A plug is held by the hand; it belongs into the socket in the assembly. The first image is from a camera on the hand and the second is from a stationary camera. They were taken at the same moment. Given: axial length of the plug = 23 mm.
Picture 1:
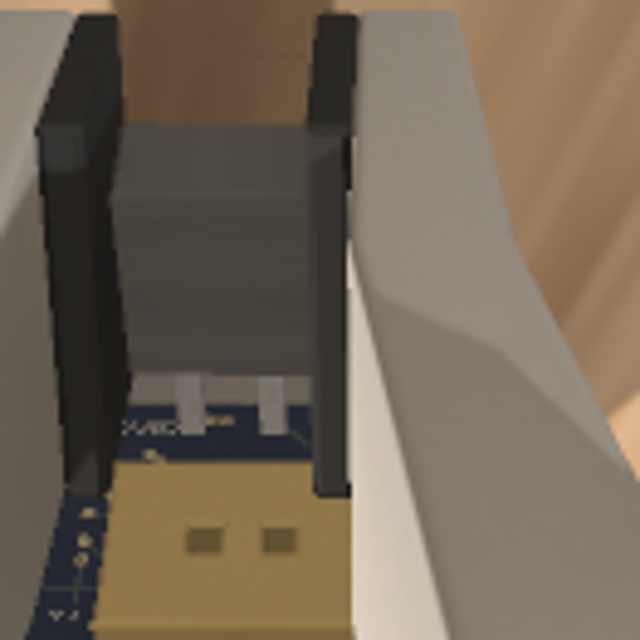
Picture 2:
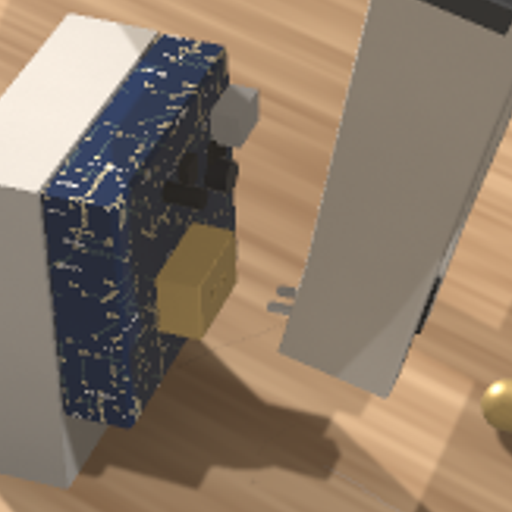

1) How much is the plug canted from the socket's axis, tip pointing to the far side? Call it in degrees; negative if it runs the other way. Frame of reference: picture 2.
0
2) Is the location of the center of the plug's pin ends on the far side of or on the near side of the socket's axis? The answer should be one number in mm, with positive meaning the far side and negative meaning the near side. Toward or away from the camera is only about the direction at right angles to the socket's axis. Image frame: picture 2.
0
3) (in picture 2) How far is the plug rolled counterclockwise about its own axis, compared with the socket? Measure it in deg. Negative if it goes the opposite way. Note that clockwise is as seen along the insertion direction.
0
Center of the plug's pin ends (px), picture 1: (233, 426)
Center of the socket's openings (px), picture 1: (242, 538)
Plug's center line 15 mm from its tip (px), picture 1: (222, 260)
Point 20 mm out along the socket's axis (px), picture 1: (226, 335)
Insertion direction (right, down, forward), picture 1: [0.00, 0.76, 0.64]
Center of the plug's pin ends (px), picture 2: (273, 297)
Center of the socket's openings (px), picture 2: (219, 285)
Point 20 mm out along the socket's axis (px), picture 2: (314, 306)
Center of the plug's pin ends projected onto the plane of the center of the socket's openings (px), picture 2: (219, 286)
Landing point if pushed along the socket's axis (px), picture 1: (242, 536)
